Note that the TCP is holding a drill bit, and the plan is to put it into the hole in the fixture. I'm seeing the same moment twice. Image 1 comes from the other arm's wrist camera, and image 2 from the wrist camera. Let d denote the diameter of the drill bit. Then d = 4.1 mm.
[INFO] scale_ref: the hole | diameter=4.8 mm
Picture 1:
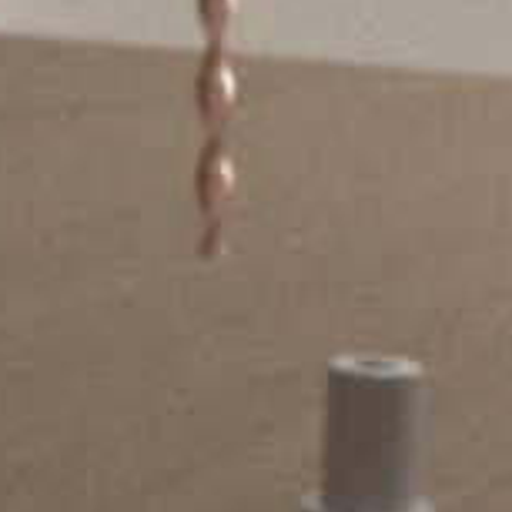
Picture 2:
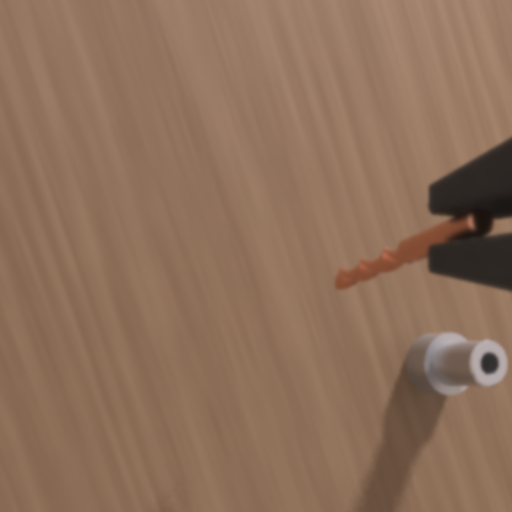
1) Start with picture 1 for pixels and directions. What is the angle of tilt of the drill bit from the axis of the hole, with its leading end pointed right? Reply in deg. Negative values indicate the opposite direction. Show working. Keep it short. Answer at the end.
Leading end at (212, 255)
20 mm back along its center line: (213, 79)
If it were straight, that would be at (220, 79)
The difference has a component of 7.1 px left
At about 8.87 px/mm, that's 7.1 / 8.87 = 0.8 mm
Its tail end leans asin(0.8 / 20) = 2° that way, so its leading end points right
=> +2
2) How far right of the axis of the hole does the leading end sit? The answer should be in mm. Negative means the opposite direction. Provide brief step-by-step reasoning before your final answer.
Leading end at (212, 255), hole at (375, 364)
Gap along the axis ≈ 4.8 mm
Pushed straight in, it lands at (210, 297)
Its miss has a component of 168.1 px left
Scale that way ≈ 9.28 px/mm
Offset = 168.1 / 9.28 = 18.1 mm
=> -18.1
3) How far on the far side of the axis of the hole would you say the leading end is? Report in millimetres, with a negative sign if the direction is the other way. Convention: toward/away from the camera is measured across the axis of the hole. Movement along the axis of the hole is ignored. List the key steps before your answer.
Picture 1: leading end at (212, 255), hole at (375, 364)
Picture 2: leading end at (339, 279), hole at (490, 363)
Let g be the gap along the axis, d the offset away from picture 1's camera, and s the offset to the right in picture 1
s ≈ -18.1 mm
In picture 1 it looks 11.2 mm out along the axis: 0.98 g + 0.18 d + 0.01 s = 11.2
In picture 2 it looks -15.7 mm across the axis (down is positive): -0.75 d - 0.66 s = -15.7
Solving: g = 4.8 mm, d = 36.9 mm
=> +36.9
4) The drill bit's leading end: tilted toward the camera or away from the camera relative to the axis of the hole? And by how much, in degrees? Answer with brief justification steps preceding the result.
If it were straight, the drill bit would be seen about 82° from end-on
It's seen about 89° from end-on
Its tail end leans 89 - 82 = 7° away from the camera, so its leading end points toward the camera
=> toward, 7 degrees
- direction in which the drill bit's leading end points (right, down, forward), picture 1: [-0.02, 0.99, 0.10]
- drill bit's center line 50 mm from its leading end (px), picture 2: (466, 227)
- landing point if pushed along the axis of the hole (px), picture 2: (328, 281)
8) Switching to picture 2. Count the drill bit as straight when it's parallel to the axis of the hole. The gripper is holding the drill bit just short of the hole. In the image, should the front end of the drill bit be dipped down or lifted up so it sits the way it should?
up
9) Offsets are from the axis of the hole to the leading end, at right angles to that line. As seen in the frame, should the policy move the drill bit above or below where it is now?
Below
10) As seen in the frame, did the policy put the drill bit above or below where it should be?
Above
